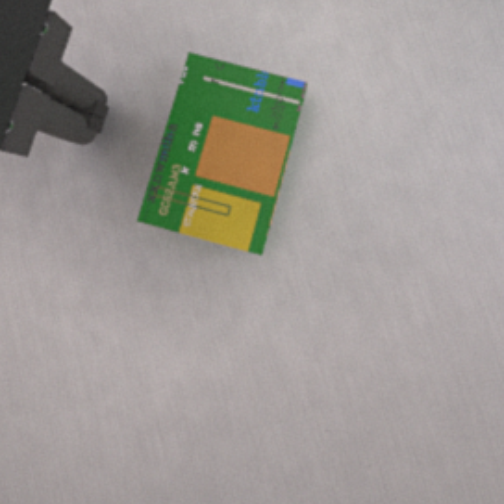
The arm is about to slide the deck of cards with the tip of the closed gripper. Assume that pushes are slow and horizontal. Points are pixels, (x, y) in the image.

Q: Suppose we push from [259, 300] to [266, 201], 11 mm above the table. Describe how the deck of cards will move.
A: It slides, and turns counterclockwise by about 20° (seen from above).
